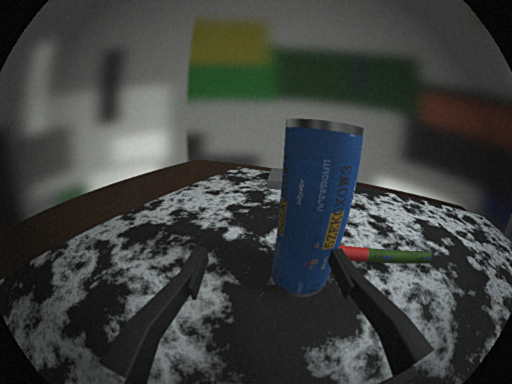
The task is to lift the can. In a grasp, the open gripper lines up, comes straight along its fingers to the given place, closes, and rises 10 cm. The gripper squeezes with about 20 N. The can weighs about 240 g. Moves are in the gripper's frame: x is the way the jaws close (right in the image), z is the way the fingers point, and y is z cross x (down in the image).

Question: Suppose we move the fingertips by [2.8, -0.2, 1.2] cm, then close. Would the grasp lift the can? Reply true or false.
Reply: false
